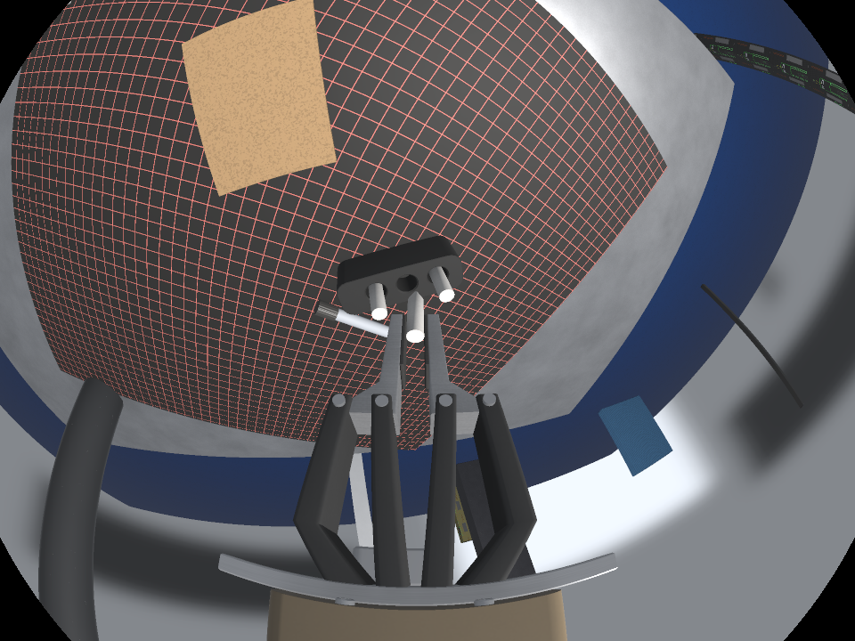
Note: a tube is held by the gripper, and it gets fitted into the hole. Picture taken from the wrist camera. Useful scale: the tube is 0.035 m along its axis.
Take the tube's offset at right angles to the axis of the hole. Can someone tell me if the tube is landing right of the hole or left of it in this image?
It's landing right of it.
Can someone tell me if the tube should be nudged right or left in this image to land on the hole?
It should be nudged left.
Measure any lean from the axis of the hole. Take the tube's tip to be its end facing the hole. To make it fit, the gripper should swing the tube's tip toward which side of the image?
Left
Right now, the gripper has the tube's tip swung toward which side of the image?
Right
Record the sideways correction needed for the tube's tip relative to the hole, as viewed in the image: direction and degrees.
Left, 11°
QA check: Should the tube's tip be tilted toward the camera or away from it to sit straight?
The tip should be tilted 5° toward the camera.
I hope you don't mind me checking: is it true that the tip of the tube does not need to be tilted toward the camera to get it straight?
No
